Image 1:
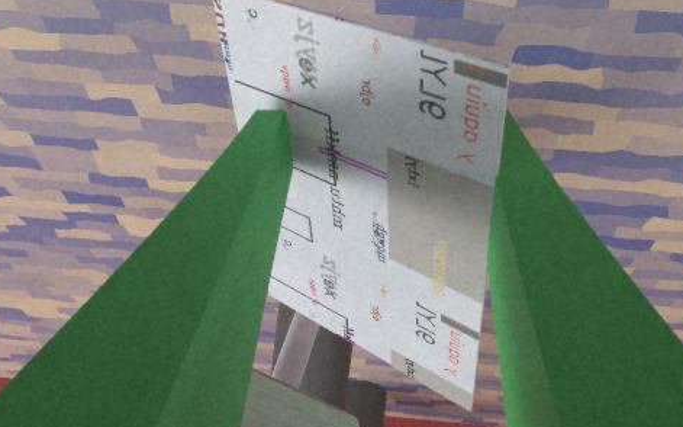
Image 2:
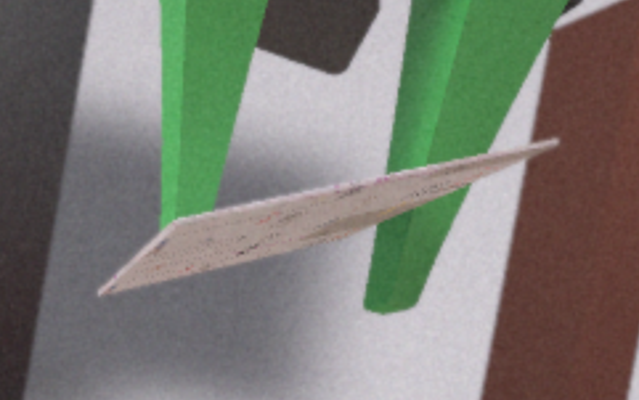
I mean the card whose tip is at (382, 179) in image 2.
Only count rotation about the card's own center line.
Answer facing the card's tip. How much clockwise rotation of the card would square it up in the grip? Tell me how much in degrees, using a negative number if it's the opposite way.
28
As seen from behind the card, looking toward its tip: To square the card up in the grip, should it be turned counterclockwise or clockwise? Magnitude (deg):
28° counterclockwise
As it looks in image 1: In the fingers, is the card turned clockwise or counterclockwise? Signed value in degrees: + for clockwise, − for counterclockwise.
28
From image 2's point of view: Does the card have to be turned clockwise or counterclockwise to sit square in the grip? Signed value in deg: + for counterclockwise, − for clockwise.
-28
